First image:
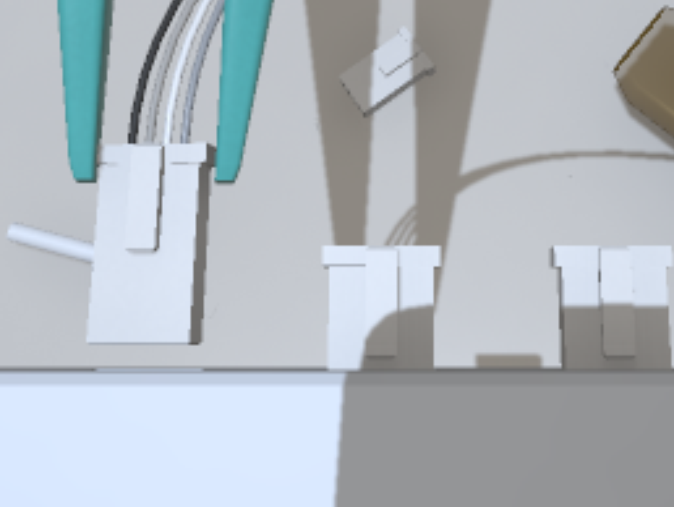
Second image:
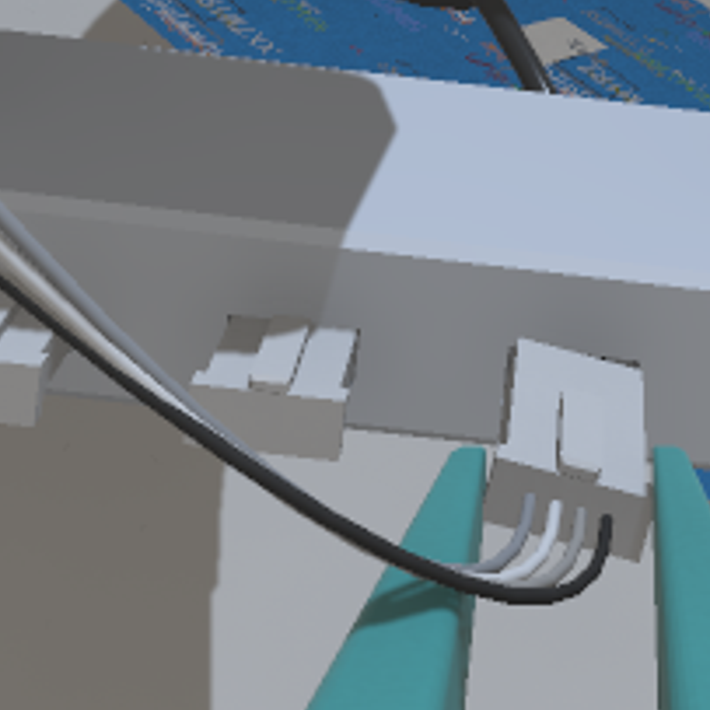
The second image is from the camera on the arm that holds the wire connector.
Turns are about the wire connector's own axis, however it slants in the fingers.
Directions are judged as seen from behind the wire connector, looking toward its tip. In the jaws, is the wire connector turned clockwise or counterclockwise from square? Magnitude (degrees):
Clockwise, 15°
